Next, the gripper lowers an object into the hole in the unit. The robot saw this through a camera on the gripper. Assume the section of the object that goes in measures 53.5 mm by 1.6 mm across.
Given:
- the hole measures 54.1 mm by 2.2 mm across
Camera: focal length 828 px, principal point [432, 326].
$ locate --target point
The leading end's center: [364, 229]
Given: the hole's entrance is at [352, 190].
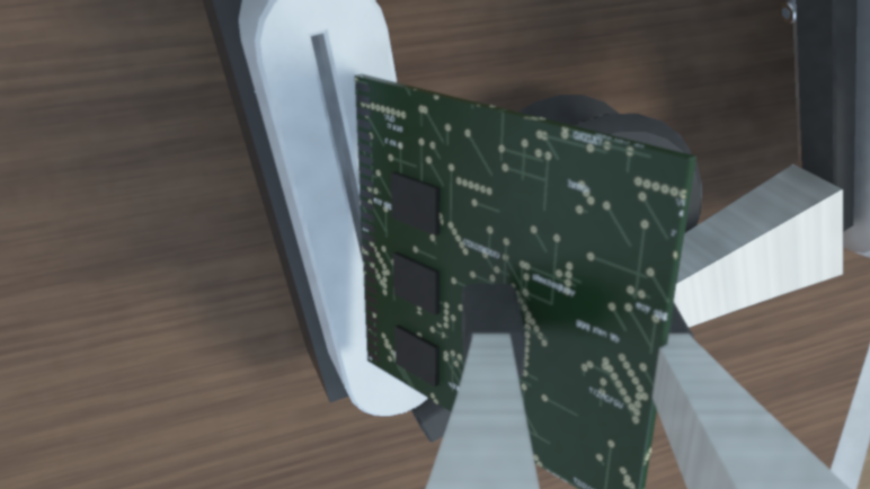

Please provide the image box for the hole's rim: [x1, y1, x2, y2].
[311, 34, 385, 316]

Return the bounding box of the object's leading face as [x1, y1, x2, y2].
[353, 77, 372, 357]

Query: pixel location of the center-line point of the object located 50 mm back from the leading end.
[589, 328]

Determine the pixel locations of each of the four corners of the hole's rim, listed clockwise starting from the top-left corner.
[311, 38], [324, 34], [385, 312], [375, 316]

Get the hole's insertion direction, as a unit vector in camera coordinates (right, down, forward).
[-0.35, -0.51, 0.79]

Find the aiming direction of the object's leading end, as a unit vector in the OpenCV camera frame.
[-0.67, -0.35, 0.65]

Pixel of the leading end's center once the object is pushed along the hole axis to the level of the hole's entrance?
[359, 222]

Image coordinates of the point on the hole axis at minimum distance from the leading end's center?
[357, 196]

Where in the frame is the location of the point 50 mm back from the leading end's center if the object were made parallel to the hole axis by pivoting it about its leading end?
[475, 389]

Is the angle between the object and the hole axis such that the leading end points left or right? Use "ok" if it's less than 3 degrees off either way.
left

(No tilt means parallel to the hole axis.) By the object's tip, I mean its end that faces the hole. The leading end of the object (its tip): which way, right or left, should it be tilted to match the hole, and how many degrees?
Right, 22°

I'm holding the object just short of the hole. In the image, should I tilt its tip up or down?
Up

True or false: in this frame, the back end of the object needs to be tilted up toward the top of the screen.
False

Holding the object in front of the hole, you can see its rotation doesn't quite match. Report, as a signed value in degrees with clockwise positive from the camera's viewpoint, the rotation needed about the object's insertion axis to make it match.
-11 degrees

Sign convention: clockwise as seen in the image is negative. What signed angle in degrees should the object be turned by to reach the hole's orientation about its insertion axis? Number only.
11

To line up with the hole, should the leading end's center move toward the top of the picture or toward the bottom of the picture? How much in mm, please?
up, 6.4 mm

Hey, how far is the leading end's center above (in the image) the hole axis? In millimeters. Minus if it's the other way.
-6.4

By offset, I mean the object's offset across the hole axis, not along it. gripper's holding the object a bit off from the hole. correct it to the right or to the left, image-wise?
to the left

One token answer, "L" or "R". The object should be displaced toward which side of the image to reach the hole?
L
